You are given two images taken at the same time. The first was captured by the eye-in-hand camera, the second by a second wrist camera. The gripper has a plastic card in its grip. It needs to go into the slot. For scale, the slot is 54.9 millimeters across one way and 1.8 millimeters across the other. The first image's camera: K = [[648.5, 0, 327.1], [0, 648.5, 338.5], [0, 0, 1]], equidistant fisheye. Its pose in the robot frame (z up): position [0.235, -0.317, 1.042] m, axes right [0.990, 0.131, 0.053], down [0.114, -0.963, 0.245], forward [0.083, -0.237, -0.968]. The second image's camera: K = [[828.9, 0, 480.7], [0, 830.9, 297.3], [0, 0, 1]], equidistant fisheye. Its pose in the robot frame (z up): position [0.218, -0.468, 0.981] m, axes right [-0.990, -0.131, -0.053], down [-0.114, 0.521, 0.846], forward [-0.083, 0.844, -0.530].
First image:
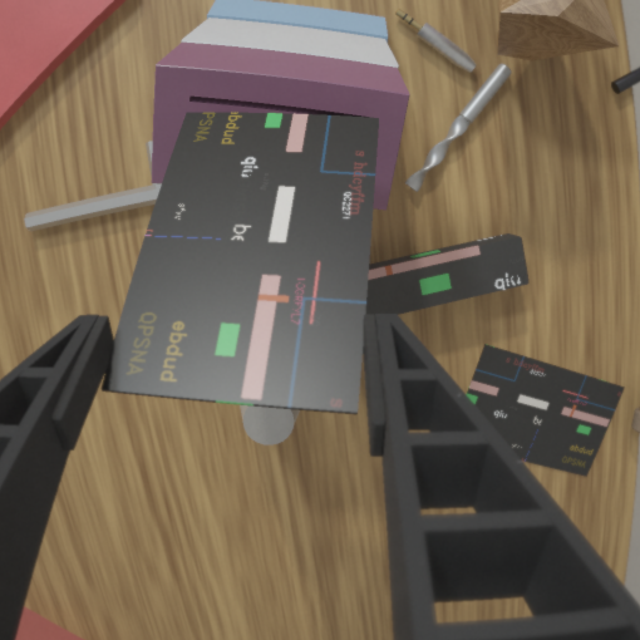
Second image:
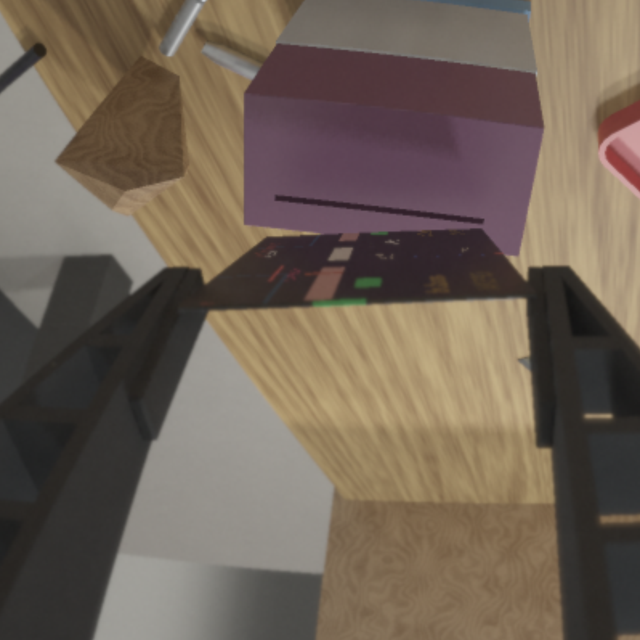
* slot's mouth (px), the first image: [282, 108]
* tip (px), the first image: [281, 114]
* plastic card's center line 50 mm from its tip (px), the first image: [250, 258]
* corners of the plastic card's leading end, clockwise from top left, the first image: [191, 111], [374, 117], [374, 119], [191, 114]
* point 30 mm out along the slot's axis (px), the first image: [274, 140]
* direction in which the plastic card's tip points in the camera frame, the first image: [0.09, -0.87, 0.48]
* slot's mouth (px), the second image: [378, 209]
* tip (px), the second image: [373, 233]
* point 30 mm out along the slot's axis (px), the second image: [365, 275]
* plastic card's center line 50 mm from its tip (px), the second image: [364, 264]
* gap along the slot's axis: 10.2 mm
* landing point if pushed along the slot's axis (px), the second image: [377, 213]
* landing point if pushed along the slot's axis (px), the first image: [283, 104]
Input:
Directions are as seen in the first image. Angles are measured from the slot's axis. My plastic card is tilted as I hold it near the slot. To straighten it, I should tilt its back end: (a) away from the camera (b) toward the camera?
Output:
b
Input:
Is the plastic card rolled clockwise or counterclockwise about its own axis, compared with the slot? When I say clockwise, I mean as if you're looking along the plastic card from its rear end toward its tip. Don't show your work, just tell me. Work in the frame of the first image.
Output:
counterclockwise
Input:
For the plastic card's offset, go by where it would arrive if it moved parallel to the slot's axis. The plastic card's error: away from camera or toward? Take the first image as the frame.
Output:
Toward the camera.
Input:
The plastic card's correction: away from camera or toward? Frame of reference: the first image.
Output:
Away from the camera.
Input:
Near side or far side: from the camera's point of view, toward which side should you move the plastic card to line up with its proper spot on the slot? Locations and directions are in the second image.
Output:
Near side
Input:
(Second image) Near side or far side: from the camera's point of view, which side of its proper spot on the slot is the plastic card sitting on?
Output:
Far side
